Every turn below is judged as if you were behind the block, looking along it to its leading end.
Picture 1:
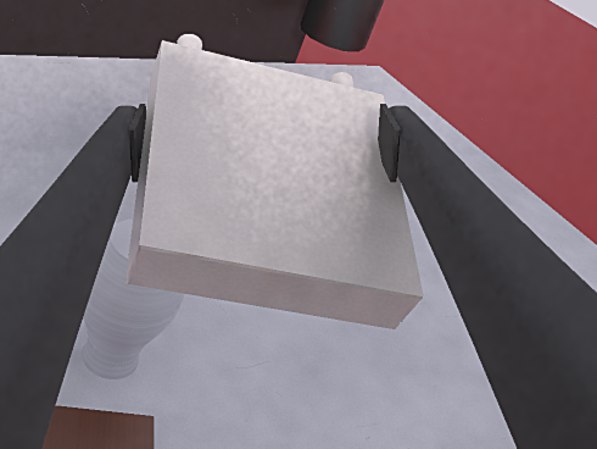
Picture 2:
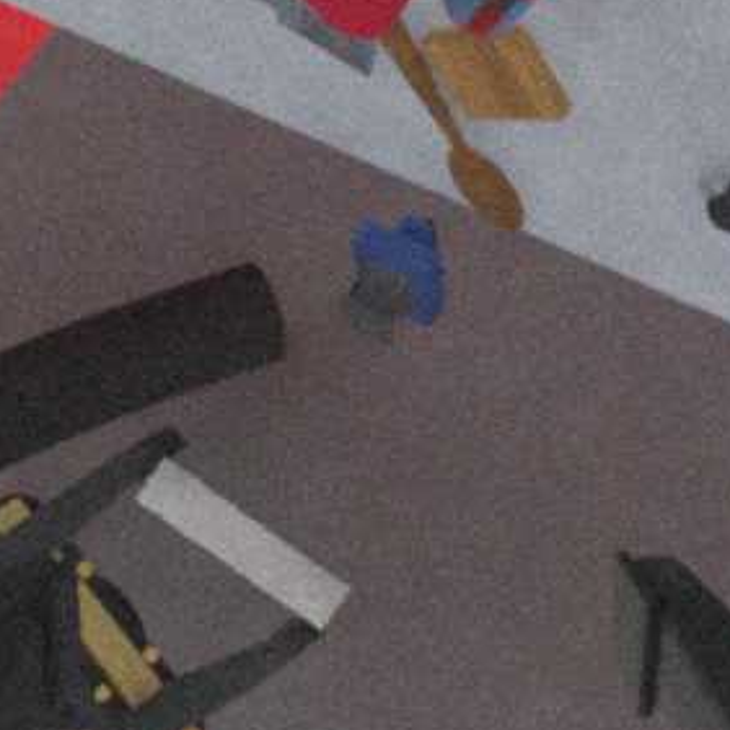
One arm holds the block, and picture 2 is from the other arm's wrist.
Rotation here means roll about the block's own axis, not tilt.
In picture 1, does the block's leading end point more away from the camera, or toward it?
Away
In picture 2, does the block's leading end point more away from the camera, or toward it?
Toward
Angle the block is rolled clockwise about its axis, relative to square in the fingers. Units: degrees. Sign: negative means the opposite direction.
+18
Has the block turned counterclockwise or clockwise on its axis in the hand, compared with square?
Clockwise
